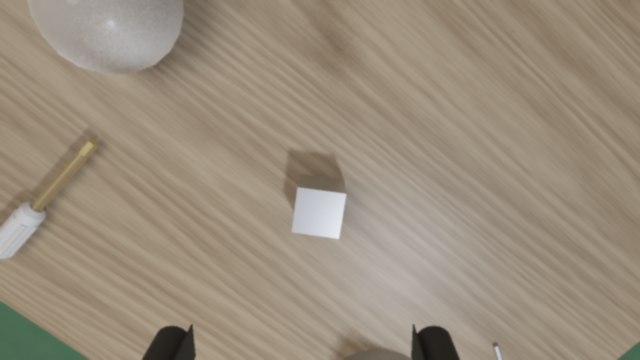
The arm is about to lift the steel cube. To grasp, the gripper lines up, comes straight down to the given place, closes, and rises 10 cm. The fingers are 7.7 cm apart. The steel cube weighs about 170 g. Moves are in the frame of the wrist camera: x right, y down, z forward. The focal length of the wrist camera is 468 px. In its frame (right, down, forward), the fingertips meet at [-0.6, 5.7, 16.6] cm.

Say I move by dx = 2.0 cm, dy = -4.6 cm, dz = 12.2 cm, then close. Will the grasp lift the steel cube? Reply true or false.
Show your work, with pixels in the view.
Open fingertips: [280, 198] and [405, 197]
Their height above the table: 0.7 cm
Way in: clear.
The fingers overlap it by 2.1 cm from their tips.
Width at the pads: 2.7 cm
Once gripped, the pads press on it head-on.
Weight: about 170 g
Center of mass: [319, 205], 0.2 cm horizontally from the middle of where it's gripped
The pads can hold that.
Answer: true

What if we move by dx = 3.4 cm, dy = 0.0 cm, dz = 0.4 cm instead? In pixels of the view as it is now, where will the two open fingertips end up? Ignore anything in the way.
[290, 336] and [503, 336]

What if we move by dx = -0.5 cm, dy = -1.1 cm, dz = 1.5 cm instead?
[192, 298] and [390, 298]

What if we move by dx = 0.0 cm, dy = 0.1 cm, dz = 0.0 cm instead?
[194, 343] and [411, 343]

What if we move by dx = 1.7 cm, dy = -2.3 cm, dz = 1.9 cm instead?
[250, 265] and [445, 265]

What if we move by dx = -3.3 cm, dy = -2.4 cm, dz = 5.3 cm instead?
[153, 251] and [317, 250]
